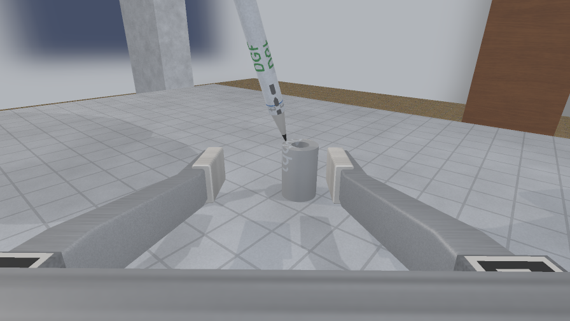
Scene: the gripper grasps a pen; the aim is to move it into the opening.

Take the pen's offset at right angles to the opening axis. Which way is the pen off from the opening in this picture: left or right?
left
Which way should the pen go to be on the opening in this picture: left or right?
right
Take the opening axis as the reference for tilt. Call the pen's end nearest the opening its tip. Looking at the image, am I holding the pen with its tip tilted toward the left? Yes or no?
No
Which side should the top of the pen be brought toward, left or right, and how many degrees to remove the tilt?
Right, 13°
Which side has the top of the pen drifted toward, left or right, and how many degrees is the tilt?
Left, 13°
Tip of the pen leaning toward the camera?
No
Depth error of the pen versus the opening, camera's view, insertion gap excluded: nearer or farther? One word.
farther
